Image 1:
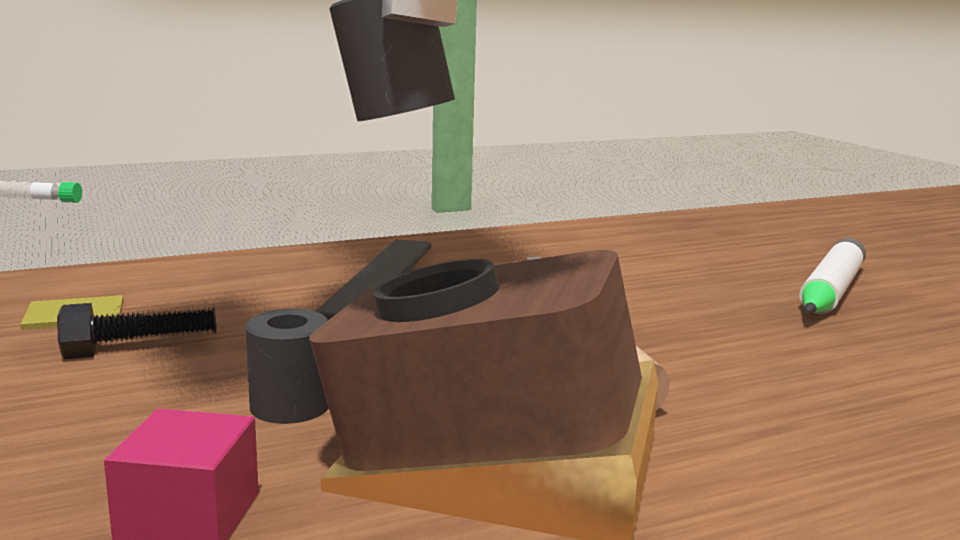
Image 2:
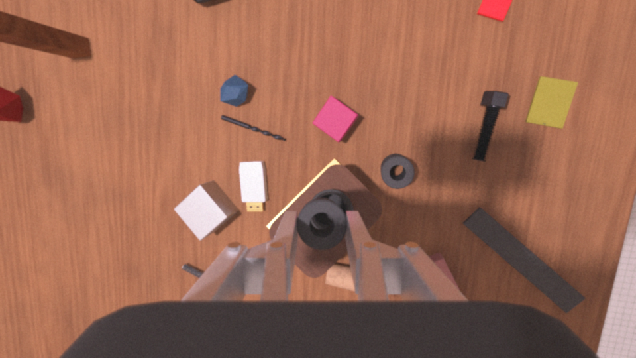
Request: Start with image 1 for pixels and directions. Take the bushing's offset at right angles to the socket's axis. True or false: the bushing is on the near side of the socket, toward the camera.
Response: True
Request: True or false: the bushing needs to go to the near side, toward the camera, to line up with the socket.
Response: False
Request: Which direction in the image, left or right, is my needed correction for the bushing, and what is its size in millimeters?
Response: Left, 3.2 mm
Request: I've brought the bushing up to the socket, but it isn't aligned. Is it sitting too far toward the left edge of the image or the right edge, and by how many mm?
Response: The right edge, 3.2 mm
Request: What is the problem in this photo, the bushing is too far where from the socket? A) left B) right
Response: B
